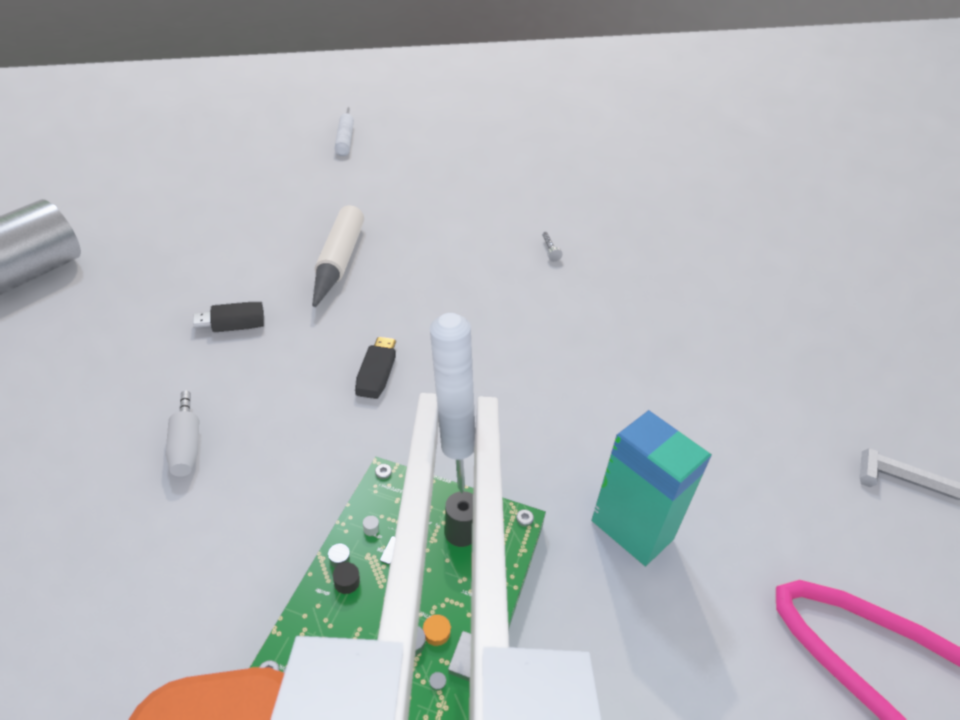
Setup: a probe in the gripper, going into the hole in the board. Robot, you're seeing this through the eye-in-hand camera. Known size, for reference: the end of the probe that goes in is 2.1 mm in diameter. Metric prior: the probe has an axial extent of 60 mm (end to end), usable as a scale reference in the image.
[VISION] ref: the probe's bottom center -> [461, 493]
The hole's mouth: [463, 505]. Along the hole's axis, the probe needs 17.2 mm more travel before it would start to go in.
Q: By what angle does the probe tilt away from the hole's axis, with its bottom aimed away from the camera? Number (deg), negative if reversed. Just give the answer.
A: 1
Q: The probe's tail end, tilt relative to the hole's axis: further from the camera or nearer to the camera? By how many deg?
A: nearer, 1 degree
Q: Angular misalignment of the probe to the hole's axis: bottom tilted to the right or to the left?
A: right
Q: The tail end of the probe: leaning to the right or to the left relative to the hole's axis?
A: left
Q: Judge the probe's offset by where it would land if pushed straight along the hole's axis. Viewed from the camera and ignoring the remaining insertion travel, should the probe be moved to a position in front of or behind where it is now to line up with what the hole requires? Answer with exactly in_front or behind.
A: behind
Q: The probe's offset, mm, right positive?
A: -0.7 mm
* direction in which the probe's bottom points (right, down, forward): [0.03, 0.73, 0.69]
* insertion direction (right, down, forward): [-0.06, 0.74, 0.67]
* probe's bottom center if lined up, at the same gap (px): [466, 468]
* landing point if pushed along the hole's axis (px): [459, 530]
